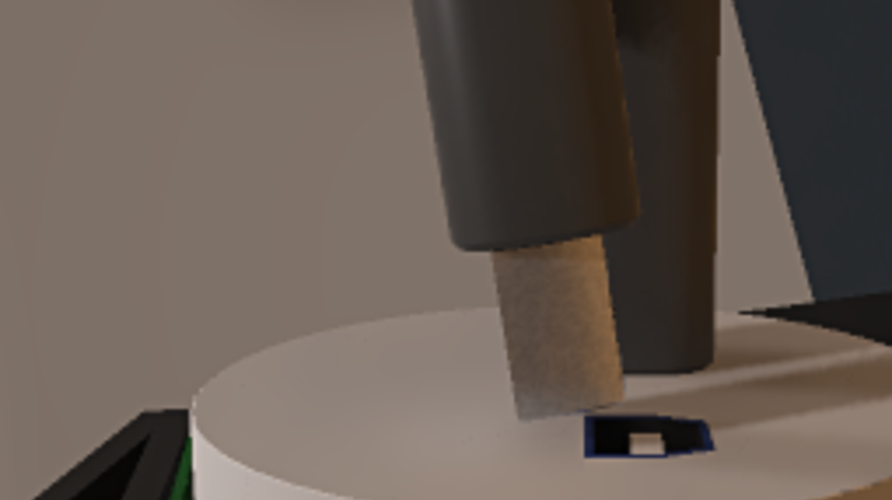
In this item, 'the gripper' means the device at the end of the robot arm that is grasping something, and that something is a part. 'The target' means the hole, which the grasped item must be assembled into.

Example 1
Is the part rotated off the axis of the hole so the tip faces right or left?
Right
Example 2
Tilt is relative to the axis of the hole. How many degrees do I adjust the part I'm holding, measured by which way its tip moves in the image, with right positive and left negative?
-8°
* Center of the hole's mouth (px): [647, 435]
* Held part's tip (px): [573, 400]
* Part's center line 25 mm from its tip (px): [518, 43]
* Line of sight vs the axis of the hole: 72°
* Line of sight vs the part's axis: 75°
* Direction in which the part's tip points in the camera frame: [0.15, 0.98, 0.16]
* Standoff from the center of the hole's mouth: 2.4 mm
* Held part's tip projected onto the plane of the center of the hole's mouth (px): [573, 433]
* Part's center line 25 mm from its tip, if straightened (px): [572, 39]
